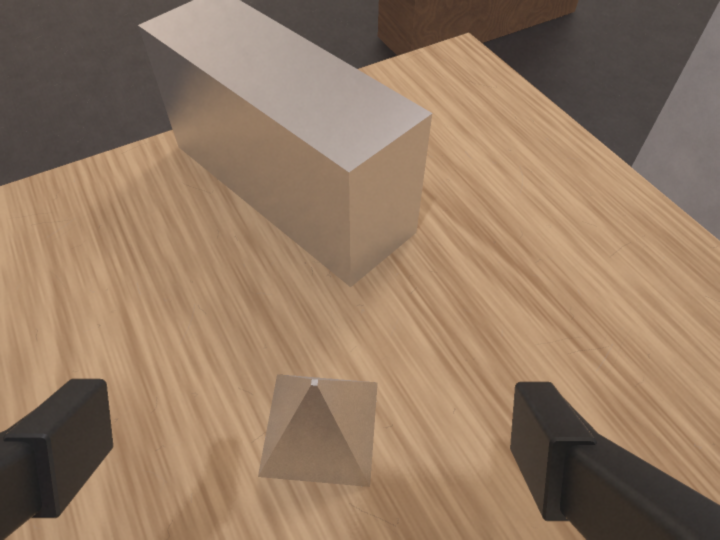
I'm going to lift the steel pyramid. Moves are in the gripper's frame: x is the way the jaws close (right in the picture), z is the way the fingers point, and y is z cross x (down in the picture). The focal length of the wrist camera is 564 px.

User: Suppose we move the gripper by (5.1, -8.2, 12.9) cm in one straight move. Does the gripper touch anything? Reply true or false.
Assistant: true
